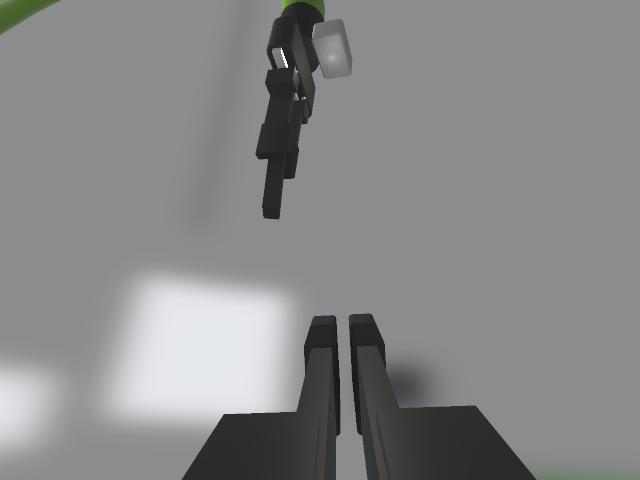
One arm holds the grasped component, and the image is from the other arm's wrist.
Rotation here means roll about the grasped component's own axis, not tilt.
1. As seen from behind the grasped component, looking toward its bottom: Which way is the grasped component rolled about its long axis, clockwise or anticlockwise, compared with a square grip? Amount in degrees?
Anticlockwise, 16°
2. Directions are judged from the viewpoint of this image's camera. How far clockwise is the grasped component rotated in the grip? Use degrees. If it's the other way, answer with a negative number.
16
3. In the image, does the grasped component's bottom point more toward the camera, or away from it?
Toward
